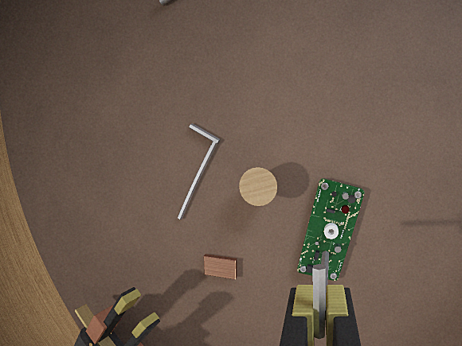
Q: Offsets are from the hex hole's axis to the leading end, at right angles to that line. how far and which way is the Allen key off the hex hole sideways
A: 5 mm left
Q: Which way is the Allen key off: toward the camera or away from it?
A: Toward the camera, 2 mm.
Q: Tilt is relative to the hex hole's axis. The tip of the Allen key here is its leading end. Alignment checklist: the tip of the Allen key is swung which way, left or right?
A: right
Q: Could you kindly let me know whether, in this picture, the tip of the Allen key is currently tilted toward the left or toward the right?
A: The tip is tilted toward the right.
